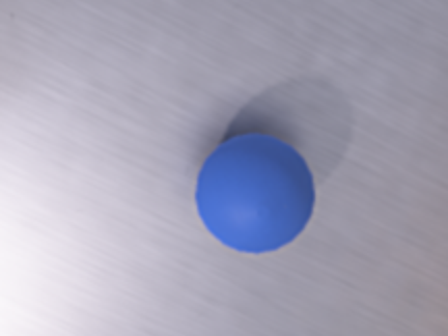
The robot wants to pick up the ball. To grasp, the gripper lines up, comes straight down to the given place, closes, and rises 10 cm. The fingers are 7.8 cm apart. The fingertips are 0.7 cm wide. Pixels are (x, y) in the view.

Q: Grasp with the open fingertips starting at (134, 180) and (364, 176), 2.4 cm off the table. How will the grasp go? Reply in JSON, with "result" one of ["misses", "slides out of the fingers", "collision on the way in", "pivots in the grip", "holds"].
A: {"result": "holds"}
